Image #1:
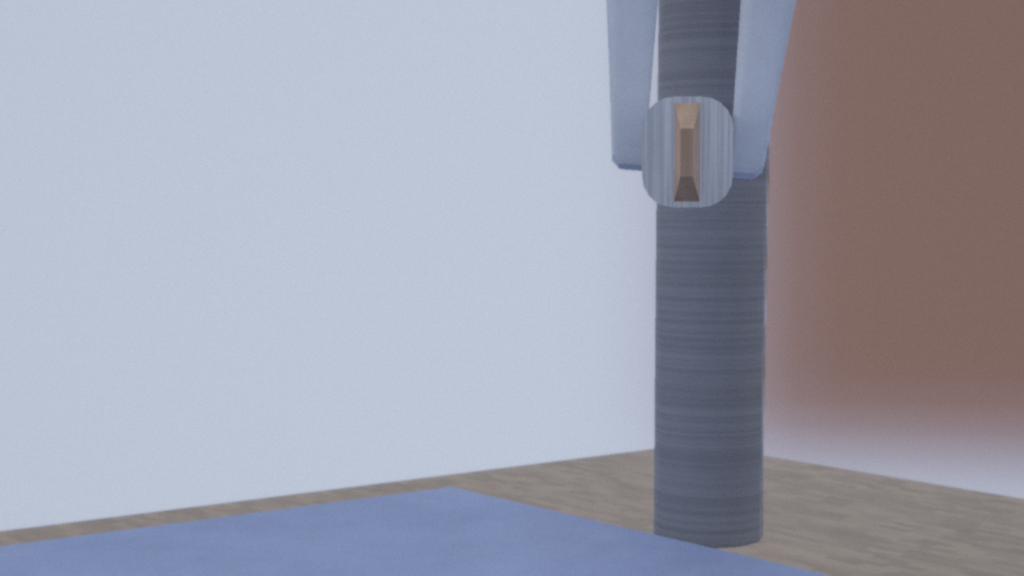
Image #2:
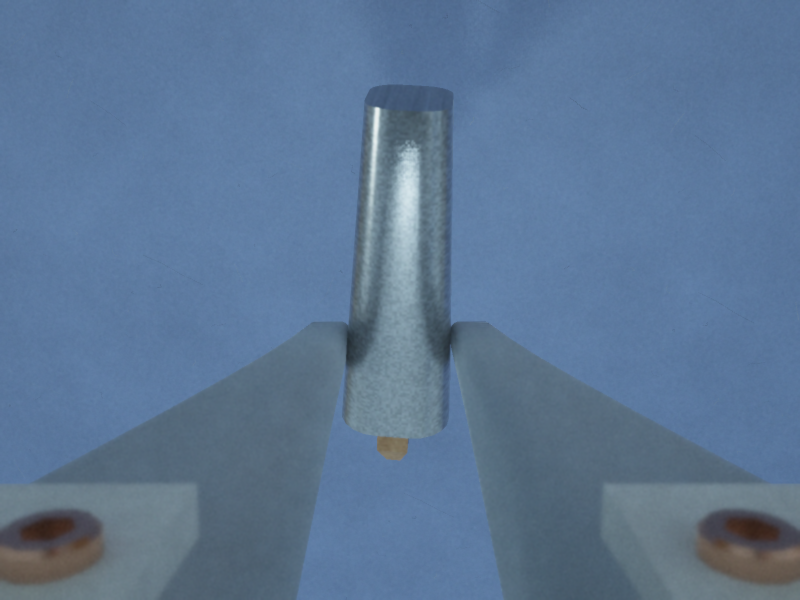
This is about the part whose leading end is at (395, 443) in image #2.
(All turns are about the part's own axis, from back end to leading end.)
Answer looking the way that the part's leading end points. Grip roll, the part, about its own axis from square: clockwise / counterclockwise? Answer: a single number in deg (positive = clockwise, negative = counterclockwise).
4
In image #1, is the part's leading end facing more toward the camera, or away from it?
toward
